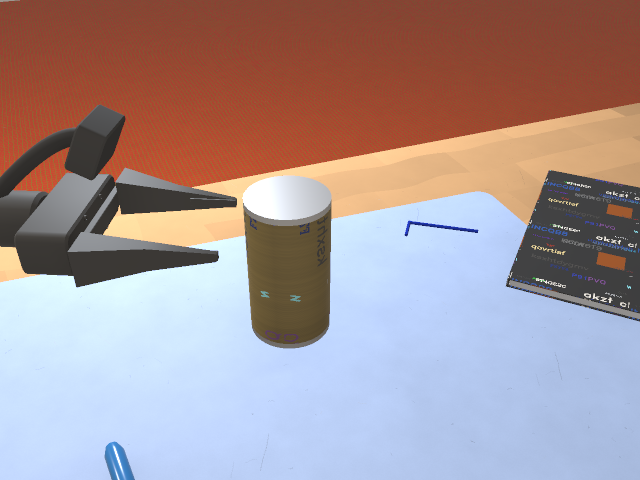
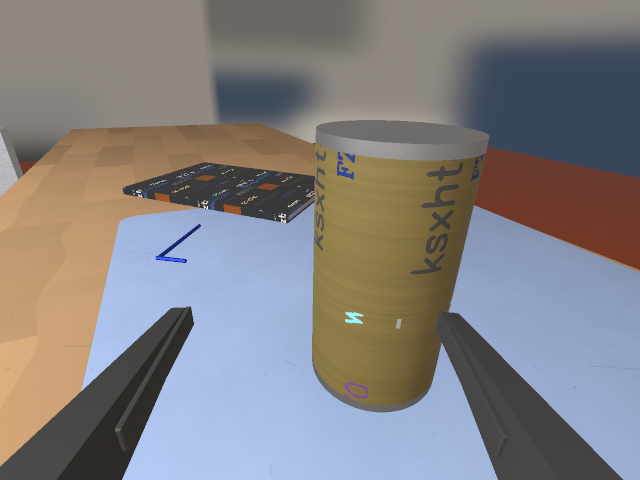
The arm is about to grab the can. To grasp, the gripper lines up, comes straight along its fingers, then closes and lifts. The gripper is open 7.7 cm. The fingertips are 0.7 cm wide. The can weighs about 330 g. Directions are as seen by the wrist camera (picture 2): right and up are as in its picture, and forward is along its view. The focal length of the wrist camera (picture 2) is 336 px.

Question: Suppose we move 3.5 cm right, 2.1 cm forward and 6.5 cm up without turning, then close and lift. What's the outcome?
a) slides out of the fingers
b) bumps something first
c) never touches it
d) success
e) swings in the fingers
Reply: d
